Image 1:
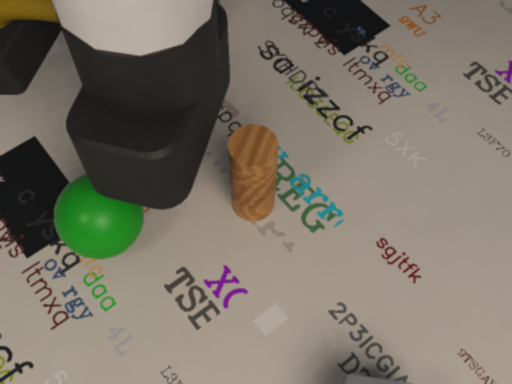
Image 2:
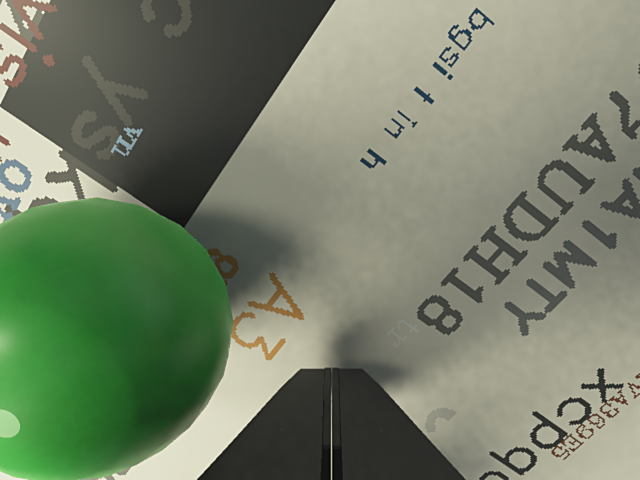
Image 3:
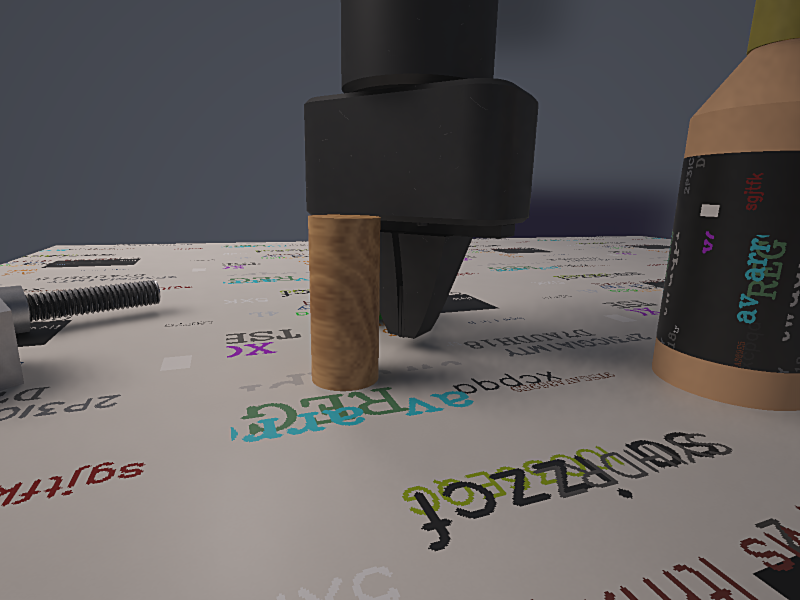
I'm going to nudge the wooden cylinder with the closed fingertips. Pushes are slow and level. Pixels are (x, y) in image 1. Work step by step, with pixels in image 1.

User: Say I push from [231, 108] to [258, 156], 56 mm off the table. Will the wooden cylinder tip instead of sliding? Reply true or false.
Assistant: Center of mass: [253, 175]
The push is 56 mm up, and the edge of the base is 14 mm past the center of mass.
Tipping takes table friction over about 0.2, and most tables have more.
Answer: true
